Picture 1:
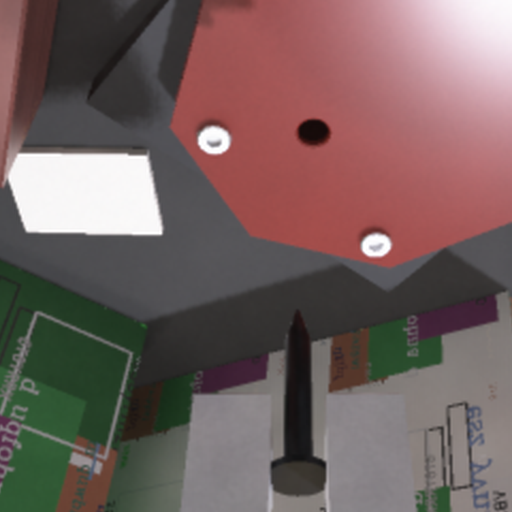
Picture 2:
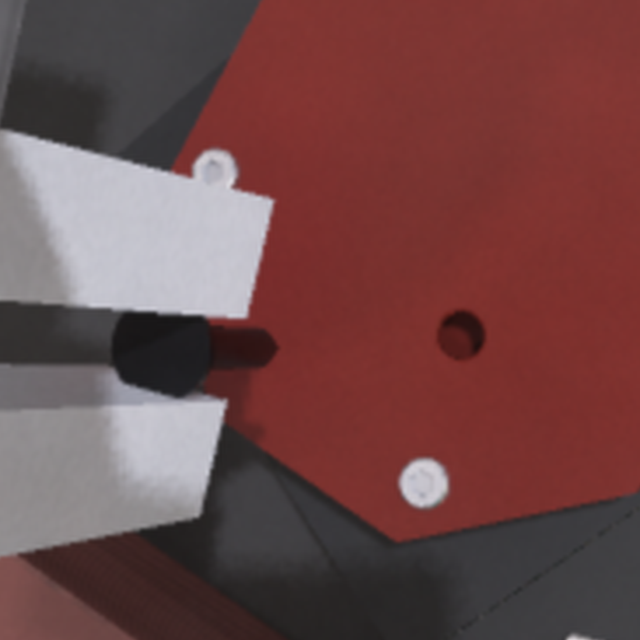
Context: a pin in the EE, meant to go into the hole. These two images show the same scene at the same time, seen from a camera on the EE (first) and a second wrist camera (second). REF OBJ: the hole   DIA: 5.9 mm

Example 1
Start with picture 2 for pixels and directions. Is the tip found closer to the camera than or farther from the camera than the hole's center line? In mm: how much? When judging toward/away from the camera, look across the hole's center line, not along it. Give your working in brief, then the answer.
Picture 2: tip at (276, 347), hole at (459, 335)
Picture 1: tip at (297, 310), hole at (313, 133)
Let g be the gap along the axis, d the offset away from picture 2's camera, and s the offset downward in picture 2
s ≈ 2.3 mm
In picture 2 it looks 16.5 mm out along the axis: 0.29 g + 0.96 d - 0.02 s = 16.5
In picture 1 it looks 25.1 mm out along the axis: 0.57 g - 0.81 d + 0.14 s = 25.1
Solving: g = 47.6 mm, d = 2.9 mm
=> Farther, 2.9 mm
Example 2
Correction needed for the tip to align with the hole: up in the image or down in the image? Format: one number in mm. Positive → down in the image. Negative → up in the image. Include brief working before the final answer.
Tip at (276, 347), hole at (459, 335)
Gap along the axis ≈ 47.6 mm
Pushed straight in, it lands at (435, 353)
Its miss has a component of 19.2 px down in the image
Scale that way ≈ 8.34 px/mm
Offset = 19.2 / 8.34 = 2.3 mm
=> -2.3
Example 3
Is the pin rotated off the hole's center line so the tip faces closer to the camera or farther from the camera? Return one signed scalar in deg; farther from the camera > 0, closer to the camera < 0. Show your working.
If it were straight, the pin would be seen about 24° from end-on
It's seen about 19° from end-on
Its tail end leans 24 - 19 = 5° closer to the camera, so its tip points farther from the camera
=> 5
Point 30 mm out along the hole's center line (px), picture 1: (315, 241)
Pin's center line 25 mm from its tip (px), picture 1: (298, 469)
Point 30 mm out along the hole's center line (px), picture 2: (373, 329)
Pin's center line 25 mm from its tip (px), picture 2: (167, 348)
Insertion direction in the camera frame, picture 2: [0.37, 0.00, 0.93]
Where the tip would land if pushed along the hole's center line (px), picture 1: (298, 122)
